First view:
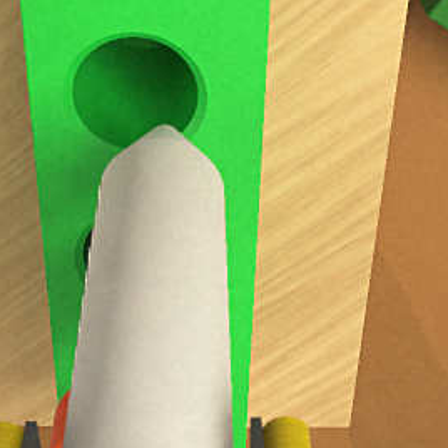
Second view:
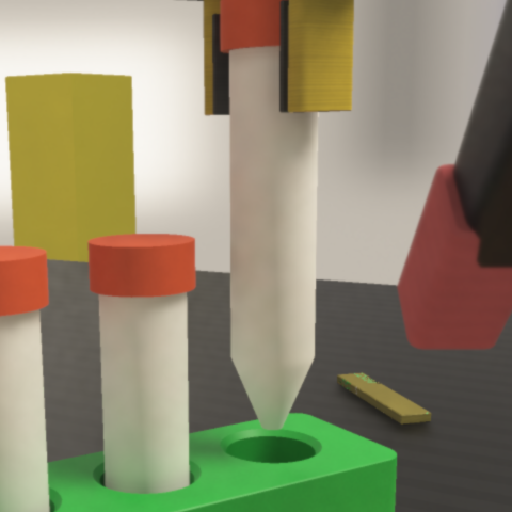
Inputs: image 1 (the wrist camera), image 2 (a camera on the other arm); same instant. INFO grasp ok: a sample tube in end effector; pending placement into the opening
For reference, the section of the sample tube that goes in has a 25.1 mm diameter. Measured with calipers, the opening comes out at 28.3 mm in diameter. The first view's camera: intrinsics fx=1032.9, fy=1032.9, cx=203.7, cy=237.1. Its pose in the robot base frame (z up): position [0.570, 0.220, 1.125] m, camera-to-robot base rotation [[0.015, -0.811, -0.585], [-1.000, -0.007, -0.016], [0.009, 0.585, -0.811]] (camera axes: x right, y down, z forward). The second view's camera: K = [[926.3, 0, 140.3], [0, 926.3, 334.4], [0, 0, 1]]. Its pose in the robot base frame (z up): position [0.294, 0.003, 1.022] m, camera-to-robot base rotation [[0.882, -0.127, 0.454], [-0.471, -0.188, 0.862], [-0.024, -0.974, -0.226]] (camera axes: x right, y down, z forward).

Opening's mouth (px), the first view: (134, 99)
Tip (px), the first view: (164, 137)
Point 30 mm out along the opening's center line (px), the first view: (128, 171)
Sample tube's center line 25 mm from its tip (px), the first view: (161, 201)
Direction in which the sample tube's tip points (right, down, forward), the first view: [0.00, -0.59, 0.81]
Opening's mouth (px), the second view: (270, 445)
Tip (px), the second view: (272, 426)
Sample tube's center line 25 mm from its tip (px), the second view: (272, 348)
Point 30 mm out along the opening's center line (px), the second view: (271, 354)
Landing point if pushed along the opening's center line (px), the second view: (271, 454)
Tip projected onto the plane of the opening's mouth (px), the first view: (165, 117)
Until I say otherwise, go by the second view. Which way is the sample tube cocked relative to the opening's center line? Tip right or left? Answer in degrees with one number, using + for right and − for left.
0
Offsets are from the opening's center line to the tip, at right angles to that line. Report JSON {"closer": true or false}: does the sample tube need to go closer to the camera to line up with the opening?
{"closer": false}
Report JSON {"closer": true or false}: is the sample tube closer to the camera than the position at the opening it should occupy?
{"closer": true}
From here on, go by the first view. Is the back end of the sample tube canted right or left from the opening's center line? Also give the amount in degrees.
0°
